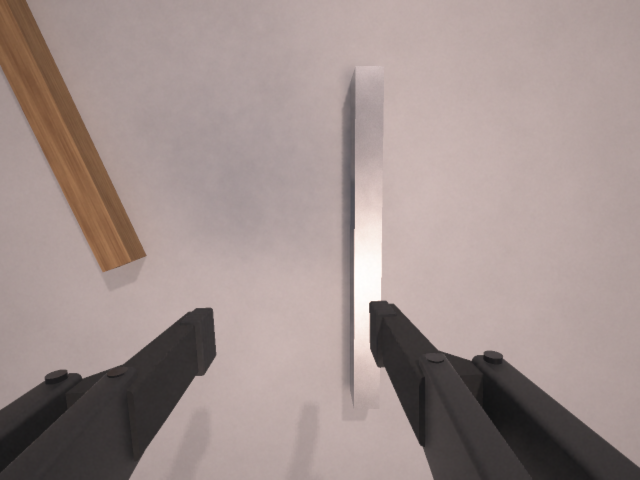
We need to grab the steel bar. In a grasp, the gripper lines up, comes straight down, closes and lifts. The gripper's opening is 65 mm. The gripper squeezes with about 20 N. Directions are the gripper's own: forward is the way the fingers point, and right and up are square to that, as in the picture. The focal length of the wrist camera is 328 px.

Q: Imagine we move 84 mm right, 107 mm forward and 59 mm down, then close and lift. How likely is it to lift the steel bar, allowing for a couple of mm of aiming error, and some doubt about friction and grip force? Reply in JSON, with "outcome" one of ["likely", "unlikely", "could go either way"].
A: {"outcome": "unlikely"}

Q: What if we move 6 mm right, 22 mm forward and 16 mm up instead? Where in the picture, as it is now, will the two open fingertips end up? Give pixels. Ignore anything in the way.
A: (239, 281) and (374, 276)

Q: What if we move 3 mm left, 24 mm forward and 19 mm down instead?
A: (226, 349) and (355, 343)

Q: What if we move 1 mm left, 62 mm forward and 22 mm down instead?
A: (245, 326) and (351, 322)

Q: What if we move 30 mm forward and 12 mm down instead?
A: (234, 330) and (359, 325)
